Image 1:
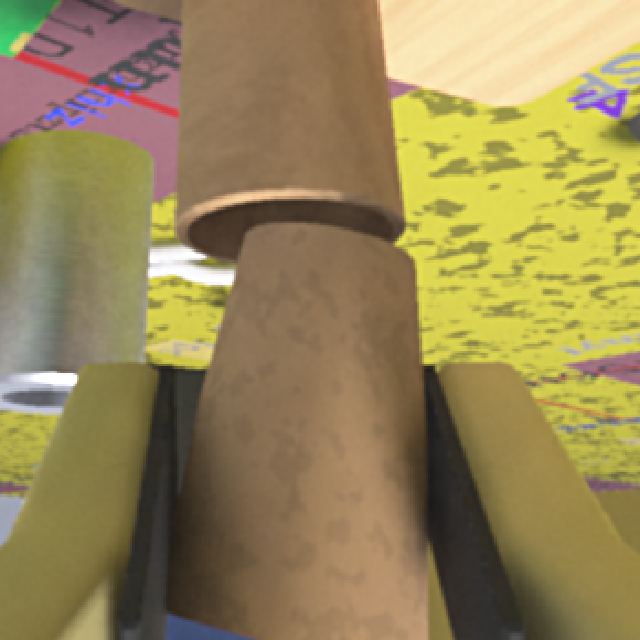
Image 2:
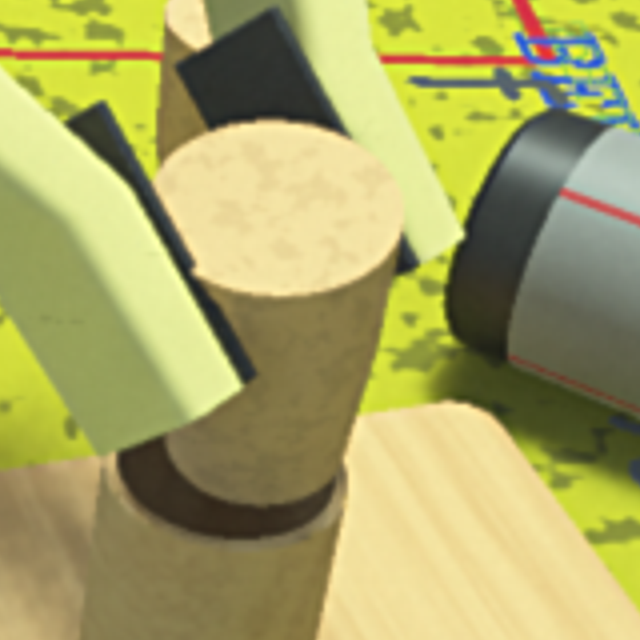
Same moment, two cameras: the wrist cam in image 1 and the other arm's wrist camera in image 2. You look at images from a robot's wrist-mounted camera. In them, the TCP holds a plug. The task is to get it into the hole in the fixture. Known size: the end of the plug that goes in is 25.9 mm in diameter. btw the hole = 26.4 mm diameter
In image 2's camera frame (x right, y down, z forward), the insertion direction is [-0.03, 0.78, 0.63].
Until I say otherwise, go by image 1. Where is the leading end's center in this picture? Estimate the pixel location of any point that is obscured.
(328, 252)
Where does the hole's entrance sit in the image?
(289, 234)
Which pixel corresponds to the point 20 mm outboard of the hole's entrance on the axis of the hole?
(297, 415)
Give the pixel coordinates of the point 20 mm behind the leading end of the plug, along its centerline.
(309, 434)
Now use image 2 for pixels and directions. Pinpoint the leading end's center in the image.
(256, 436)
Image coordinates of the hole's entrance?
(225, 465)
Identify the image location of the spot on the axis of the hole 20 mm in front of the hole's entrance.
(248, 333)
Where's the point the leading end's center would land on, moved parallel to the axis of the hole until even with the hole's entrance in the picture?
(253, 449)
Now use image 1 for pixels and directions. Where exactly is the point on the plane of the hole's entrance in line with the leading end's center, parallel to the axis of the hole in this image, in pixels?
(327, 235)
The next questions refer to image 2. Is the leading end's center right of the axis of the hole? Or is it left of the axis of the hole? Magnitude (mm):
3.0 mm right
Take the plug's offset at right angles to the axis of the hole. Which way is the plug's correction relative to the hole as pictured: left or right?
Left
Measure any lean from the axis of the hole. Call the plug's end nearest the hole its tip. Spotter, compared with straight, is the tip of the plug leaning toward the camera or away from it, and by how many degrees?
Away from the camera, 10°
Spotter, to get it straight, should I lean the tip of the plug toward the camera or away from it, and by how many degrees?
Toward the camera, 10°
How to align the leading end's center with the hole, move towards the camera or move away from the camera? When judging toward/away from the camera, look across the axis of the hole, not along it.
towards
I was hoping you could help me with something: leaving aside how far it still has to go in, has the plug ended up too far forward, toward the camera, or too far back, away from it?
back
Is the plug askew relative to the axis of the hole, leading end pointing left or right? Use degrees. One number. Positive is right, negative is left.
4
